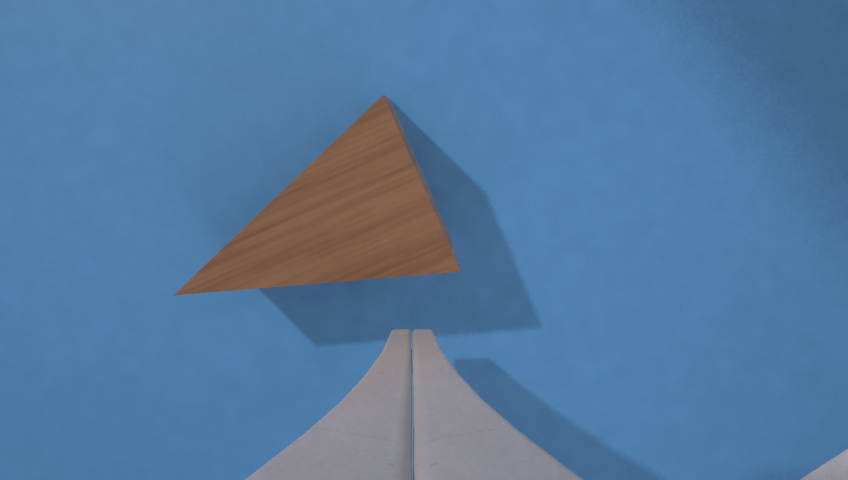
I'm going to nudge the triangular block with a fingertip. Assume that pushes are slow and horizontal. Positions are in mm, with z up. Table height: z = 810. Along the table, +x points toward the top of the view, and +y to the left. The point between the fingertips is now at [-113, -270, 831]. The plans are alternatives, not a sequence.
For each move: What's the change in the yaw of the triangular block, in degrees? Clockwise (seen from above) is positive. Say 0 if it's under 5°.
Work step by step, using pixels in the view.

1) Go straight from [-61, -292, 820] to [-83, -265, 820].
Center of mass: [347, 209]
Path: [515, 105] to [393, 206]
Looking along the push, its line passes 6 mm left of the center of mass.
Pushing on the left turns it clockwise.
Answer: 15

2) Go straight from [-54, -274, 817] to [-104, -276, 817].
Center of mass: [347, 209]
Path: [430, 74] to [438, 293]
Looking along the push, its line passes 19 mm left of the center of mass.
Pushing on the left turns it clockwise.
Answer: 18
